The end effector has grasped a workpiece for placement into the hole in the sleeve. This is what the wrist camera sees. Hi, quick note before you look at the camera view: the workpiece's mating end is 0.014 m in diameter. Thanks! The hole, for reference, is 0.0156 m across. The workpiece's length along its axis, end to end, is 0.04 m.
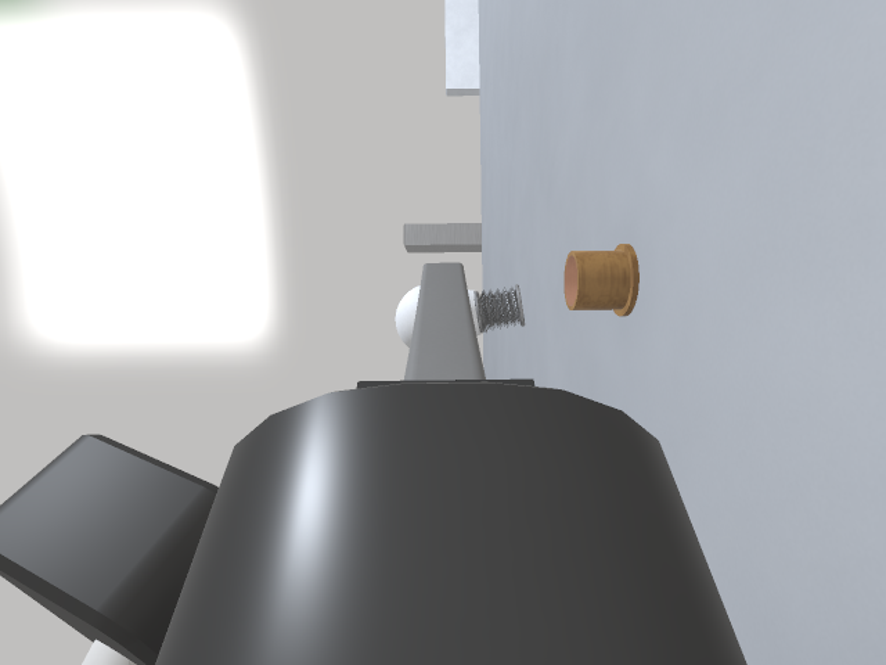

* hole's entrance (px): (570, 280)
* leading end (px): (521, 305)
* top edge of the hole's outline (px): (571, 255)
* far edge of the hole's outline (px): (564, 281)
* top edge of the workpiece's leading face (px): (518, 283)
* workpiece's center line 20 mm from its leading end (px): (459, 315)
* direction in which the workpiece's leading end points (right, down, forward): [0.98, -0.16, -0.14]
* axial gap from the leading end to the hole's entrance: 15 mm
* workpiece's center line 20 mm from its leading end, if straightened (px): (457, 305)
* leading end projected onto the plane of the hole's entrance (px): (568, 304)

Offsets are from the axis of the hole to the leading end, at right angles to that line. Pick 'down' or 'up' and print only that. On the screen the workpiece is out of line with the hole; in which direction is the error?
down

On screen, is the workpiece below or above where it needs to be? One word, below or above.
below

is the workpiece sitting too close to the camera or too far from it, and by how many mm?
too far from the camera, 3 mm

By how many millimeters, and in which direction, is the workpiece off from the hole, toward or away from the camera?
3 mm away from the camera

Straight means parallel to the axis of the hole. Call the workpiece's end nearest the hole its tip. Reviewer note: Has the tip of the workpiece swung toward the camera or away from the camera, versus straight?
The tip has swung 7° toward the camera.

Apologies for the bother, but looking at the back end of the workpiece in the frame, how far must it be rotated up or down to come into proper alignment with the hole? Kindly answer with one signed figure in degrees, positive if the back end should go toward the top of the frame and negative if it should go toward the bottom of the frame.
+9°
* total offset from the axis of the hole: 8 mm
